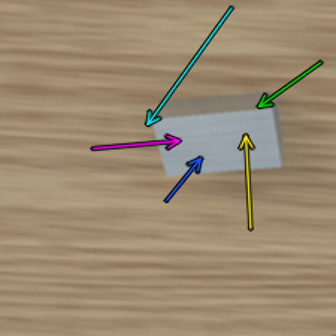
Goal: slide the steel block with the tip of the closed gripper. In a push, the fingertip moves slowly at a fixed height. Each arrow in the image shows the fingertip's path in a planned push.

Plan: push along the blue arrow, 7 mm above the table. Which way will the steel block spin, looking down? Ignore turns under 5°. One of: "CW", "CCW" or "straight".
CW
